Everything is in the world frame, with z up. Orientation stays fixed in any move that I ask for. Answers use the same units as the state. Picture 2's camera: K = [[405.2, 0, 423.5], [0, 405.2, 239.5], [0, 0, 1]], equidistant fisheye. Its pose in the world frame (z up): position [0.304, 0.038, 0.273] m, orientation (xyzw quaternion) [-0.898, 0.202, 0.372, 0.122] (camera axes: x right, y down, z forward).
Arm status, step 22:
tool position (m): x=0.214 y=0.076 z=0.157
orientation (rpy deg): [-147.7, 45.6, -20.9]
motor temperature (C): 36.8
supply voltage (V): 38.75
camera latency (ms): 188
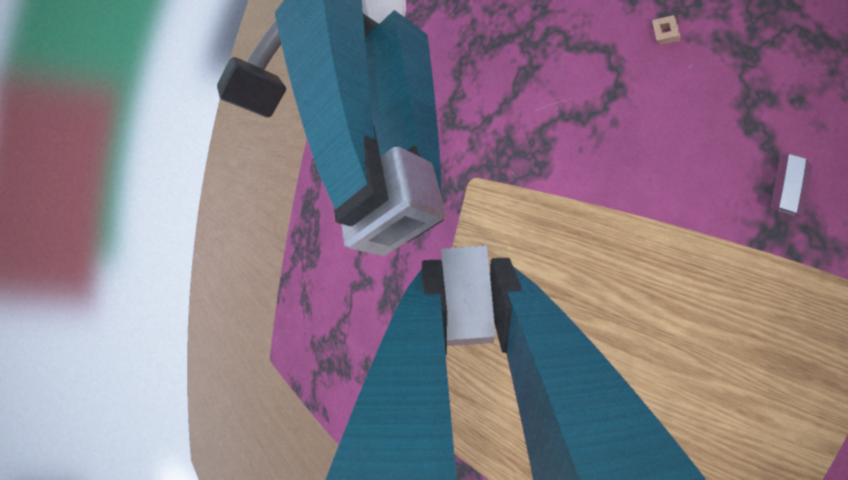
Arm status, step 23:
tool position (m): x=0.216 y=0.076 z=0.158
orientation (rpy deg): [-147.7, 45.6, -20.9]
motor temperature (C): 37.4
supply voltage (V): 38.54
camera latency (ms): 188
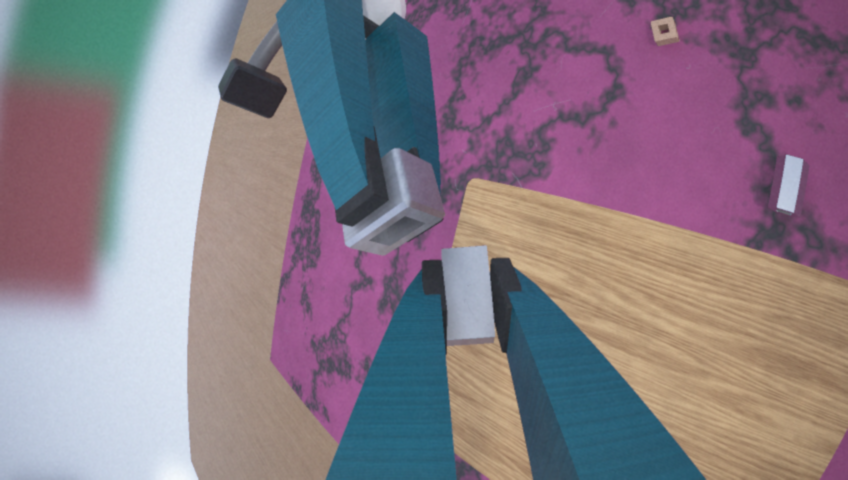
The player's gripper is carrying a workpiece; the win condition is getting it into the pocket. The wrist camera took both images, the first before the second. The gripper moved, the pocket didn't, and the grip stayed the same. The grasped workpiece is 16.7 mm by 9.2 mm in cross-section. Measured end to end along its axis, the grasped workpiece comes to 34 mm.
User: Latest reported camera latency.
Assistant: 188 ms
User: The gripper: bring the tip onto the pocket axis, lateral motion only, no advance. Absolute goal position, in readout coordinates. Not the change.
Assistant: x=0.216 y=0.079 z=0.190
